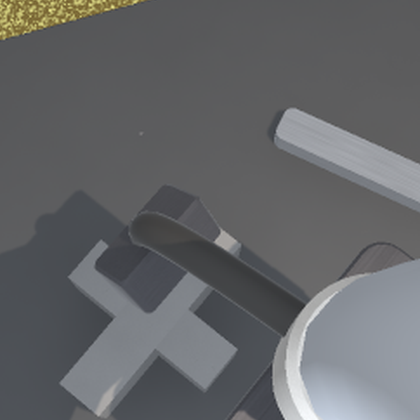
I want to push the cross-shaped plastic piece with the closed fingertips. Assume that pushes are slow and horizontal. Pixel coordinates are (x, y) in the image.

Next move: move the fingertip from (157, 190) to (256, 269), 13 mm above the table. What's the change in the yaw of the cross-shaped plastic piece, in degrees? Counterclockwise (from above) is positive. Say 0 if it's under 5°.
-34
